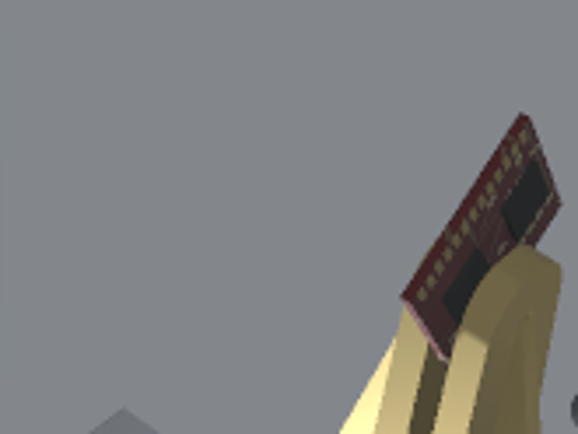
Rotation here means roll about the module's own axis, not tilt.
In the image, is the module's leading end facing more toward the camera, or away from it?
Toward
